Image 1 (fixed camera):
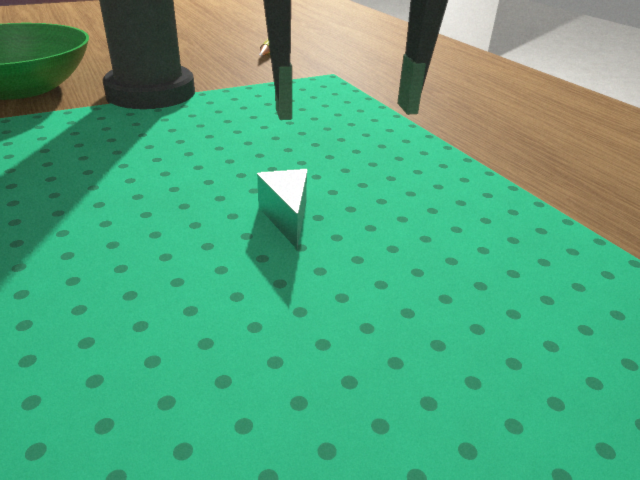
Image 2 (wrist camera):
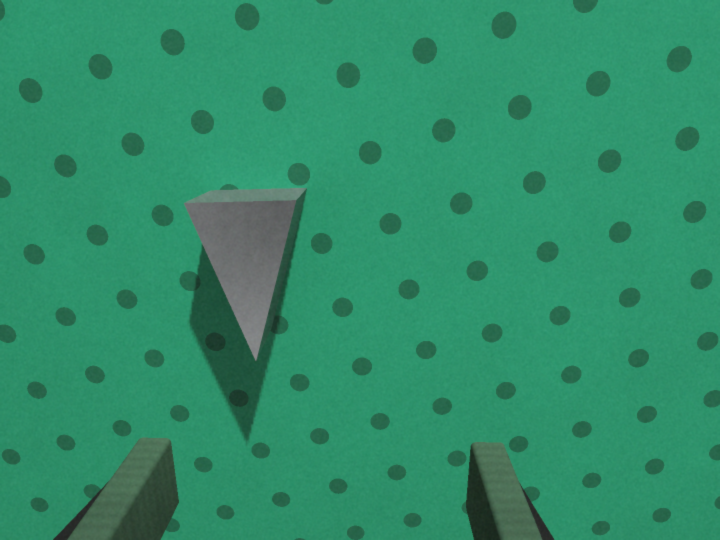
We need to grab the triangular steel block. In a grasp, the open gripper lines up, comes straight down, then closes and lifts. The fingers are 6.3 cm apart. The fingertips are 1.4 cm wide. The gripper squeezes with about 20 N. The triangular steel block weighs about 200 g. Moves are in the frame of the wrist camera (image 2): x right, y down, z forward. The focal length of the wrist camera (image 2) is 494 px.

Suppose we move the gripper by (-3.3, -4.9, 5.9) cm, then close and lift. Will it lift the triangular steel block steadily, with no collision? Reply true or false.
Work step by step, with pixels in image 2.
Open fingertips: (143, 255) and (330, 256)
Their height above the table: 1.8 cm
Way in: clear.
The fingers overlap it by 1.0 cm from their tips.
Width at the pads: 2.6 cm
Once gripped, the pads press on it about 20° from head-on.
Weight: about 200 g
Center of mass: (255, 247), 0.2 cm horizontally from the middle of where it's gripped
The pads can hold that.
Answer: true

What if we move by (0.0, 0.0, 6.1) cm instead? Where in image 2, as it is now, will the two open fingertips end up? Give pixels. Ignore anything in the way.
(243, 397) and (428, 400)
